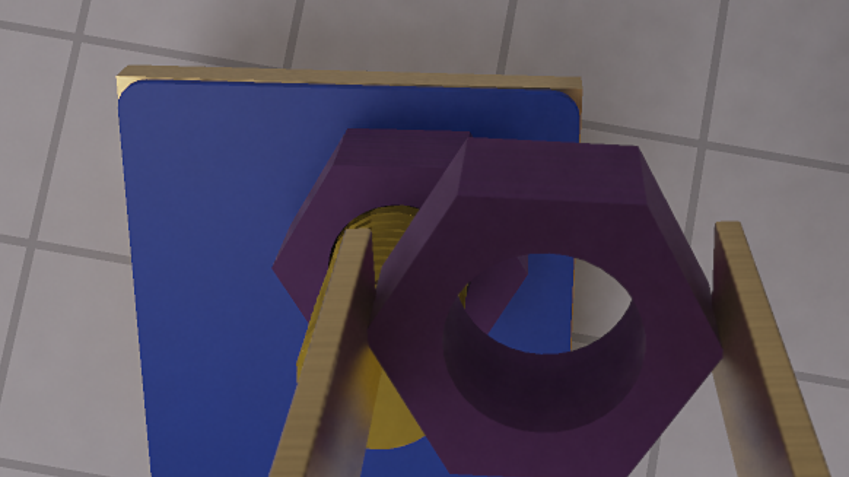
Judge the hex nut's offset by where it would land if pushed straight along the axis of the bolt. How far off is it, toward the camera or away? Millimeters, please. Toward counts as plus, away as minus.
+24 mm
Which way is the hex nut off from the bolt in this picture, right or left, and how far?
Right, 22 mm
